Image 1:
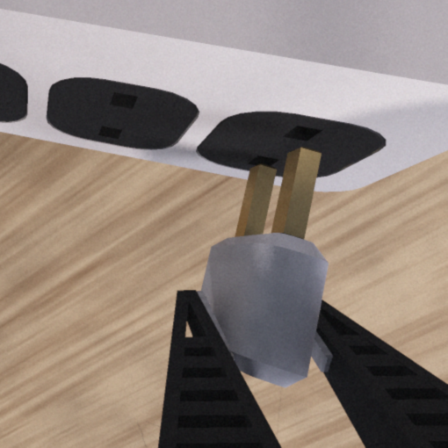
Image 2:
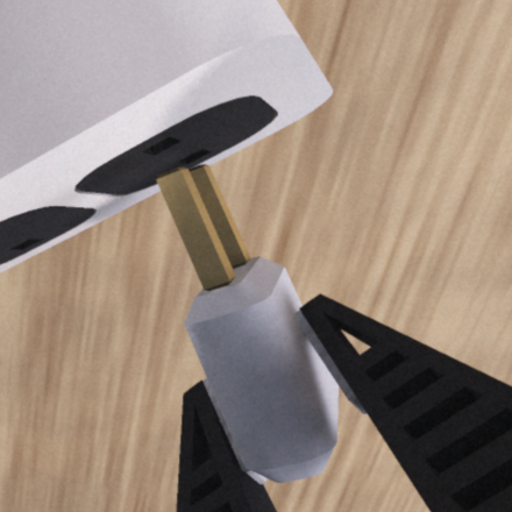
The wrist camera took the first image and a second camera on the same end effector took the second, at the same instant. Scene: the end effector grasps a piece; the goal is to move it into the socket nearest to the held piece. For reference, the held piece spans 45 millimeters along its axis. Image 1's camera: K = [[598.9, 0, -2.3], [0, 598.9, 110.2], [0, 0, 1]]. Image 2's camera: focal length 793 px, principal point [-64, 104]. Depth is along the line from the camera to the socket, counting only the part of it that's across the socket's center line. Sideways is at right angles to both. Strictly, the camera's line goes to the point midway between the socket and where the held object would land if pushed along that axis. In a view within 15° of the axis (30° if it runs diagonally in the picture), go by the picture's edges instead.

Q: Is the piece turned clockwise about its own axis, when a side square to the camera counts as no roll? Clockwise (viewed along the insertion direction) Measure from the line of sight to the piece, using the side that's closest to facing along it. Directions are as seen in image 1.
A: Yes
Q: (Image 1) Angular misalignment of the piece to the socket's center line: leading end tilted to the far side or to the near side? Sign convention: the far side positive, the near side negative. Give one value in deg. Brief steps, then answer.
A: If it were straight, the piece would be seen about 71° from end-on
It's seen about 75° from end-on
Its tail end leans 75 - 71 = 4° to the far side, so its leading end points to the near side
=> -4
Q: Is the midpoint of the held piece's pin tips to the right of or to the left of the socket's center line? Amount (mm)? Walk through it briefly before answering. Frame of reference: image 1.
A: Leading end at [282, 159], socket at [281, 148]
Gap along the axis ≈ 3.3 mm
Pushed straight in, it lands at [283, 145]
Its miss has a component of 1.9 px right
Scale that way ≈ 4.91 px/mm
Offset = 1.9 / 4.91 = 0.4 mm
=> Right, 0.4 mm
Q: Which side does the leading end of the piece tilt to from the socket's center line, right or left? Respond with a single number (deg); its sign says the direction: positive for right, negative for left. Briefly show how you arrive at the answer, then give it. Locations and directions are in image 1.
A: Leading end at [282, 159]
30 mm back along its center line: [253, 293]
If it were straight, that would be at [274, 297]
The difference has a component of 20.9 px left
At about 5.31 px/mm, that's 20.9 / 5.31 = 3.9 mm
Its tail end leans asin(3.9 / 30) = 7° that way, so its leading end points right
=> +7
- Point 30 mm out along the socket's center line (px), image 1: [273, 282]
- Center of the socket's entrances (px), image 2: [179, 152]
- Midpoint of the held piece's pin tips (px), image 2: [183, 169]
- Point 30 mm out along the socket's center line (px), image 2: [270, 319]
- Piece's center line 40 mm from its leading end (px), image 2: [289, 406]
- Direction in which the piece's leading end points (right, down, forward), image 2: [-0.34, -0.91, 0.22]
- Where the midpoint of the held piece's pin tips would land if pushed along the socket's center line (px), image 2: [174, 152]
